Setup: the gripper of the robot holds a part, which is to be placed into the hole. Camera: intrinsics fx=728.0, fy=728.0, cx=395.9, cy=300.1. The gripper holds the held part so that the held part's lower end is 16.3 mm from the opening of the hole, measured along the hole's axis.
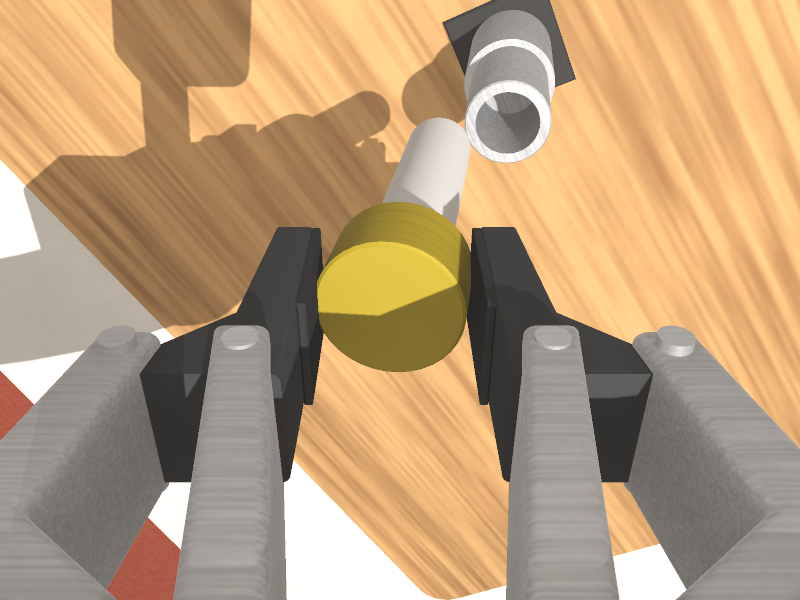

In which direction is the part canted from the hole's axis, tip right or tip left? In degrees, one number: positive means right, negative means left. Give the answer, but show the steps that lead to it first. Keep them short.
Tip at [439, 148]
50 mm back along its center line: [410, 241]
If it were straight, that would be at [415, 252]
The difference has a component of 5.7 px left
At about 5.27 px/mm, that's 5.7 / 5.27 = 1.1 mm
Its back end leans asin(1.1 / 50) = 1° that way, so its tip points right
So: 1

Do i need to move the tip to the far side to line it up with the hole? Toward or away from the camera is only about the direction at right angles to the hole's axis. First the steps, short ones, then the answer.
Tip at [439, 148], hole at [507, 123]
Gap along the axis ≈ 16.3 mm
Pushed straight in, it lands at [444, 124]
Its miss has a component of 7.7 px to the far side
Scale that way ≈ 3.67 px/mm
Offset = 7.7 / 3.67 = 2.1 mm
So: no

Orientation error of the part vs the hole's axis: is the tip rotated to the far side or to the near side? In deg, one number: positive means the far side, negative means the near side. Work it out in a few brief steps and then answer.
If it were straight, the part would be seen about 23° from end-on
It's seen about 21° from end-on
Its back end leans 23 - 21 = 2° to the near side, so its tip points to the far side
So: 2

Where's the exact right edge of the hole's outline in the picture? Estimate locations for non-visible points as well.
[539, 127]

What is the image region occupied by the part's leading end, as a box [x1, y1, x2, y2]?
[408, 117, 470, 177]

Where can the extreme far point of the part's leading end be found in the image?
[436, 177]

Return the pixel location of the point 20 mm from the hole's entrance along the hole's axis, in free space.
[506, 154]

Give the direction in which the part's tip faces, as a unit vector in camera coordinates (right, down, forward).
[0.16, -0.53, 0.84]
